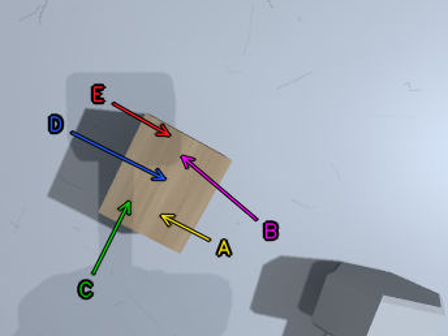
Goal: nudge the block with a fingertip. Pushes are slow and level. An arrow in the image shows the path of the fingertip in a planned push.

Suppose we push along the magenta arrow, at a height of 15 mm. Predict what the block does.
It slides, and turns counterclockwise by about 35° (seen from above).
